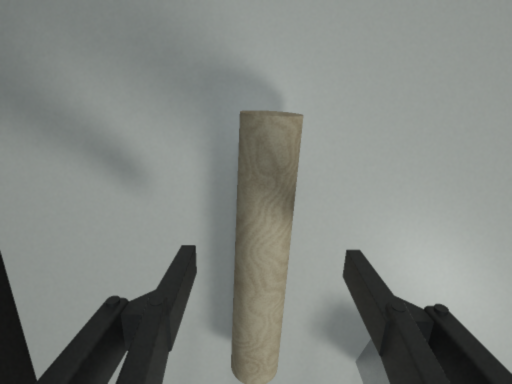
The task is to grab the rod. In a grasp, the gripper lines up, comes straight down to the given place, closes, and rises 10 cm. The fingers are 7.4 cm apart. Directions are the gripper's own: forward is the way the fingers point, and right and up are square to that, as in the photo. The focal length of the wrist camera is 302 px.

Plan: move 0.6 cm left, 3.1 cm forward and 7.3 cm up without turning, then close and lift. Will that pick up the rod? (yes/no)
yes
